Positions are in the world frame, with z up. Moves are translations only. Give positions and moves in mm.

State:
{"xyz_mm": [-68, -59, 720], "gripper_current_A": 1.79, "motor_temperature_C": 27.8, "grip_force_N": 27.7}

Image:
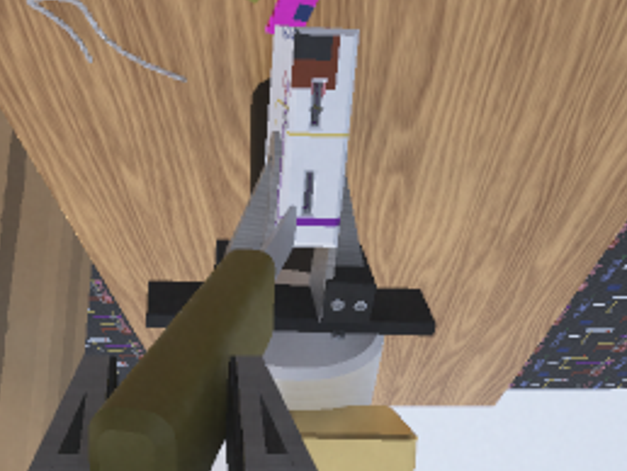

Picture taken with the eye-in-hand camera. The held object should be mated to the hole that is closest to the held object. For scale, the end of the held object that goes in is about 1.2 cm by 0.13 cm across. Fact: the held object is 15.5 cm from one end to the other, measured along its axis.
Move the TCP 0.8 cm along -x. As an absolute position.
[-76, -59, 720]
